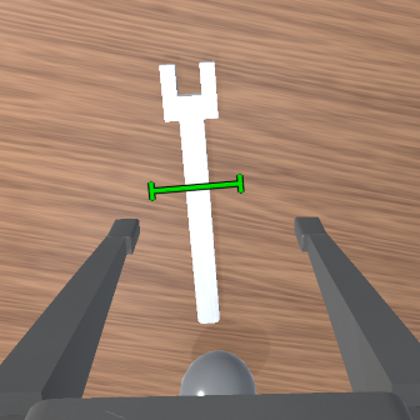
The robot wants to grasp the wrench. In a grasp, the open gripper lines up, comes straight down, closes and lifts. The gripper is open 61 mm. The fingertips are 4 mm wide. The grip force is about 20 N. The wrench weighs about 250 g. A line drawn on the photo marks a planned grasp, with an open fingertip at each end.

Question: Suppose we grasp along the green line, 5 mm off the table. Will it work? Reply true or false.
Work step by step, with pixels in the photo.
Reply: Open fingertips: (151, 191) and (240, 183)
Way in: clear.
The fingers overlap it by 5 mm from their tips.
Width at the pads: 15 mm
Once gripped, the pads press on it head-on.
Weight: about 250 g
Center of mass: (198, 188), 1 mm horizontally from the middle of where it's gripped
The pads can hold that.
Answer: true
